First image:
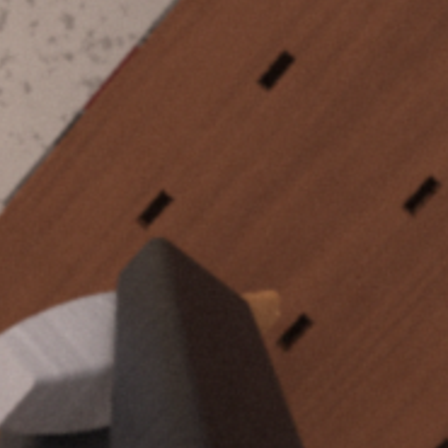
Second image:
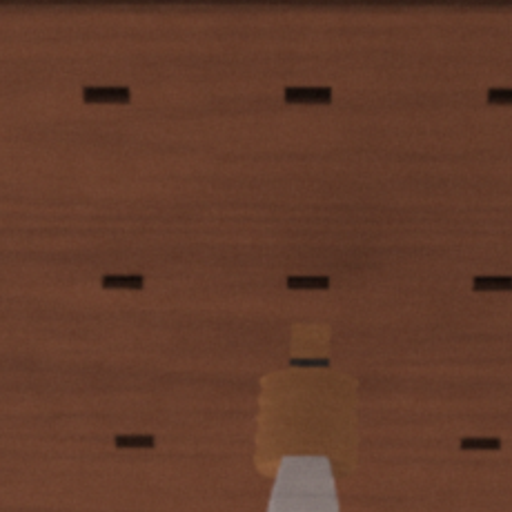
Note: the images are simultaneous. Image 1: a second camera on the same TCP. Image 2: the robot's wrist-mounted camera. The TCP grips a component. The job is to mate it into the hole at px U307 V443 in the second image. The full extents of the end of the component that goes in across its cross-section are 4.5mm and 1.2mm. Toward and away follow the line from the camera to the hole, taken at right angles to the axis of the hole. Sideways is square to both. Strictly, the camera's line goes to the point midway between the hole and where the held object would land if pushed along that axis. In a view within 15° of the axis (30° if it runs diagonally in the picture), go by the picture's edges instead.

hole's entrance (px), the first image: (154, 210)
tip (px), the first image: (265, 324)
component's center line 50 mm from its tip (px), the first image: (90, 362)
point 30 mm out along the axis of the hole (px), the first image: (108, 273)
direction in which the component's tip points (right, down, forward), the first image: [0.38, 0.12, 0.92]
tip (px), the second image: (311, 326)
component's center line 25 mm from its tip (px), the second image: (304, 493)
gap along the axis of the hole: 0.4 cm
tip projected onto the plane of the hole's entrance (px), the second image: (311, 312)
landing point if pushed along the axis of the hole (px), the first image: (268, 314)

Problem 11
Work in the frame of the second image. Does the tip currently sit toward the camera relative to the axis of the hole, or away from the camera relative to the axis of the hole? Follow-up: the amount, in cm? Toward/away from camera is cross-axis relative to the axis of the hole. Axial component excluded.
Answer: toward, 1.8 cm

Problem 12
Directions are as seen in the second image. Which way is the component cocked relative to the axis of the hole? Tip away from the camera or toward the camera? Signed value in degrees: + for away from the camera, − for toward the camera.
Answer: -18

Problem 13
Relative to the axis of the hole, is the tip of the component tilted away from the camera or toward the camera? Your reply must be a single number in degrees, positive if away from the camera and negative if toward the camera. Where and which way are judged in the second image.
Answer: -18

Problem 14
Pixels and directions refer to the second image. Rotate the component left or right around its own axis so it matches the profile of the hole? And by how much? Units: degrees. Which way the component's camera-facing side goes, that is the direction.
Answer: 0°

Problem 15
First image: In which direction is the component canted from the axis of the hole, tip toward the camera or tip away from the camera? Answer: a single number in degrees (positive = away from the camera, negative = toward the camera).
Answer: 7

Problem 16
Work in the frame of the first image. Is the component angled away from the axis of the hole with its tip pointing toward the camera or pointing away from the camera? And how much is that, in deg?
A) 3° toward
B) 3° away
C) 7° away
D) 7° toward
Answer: C
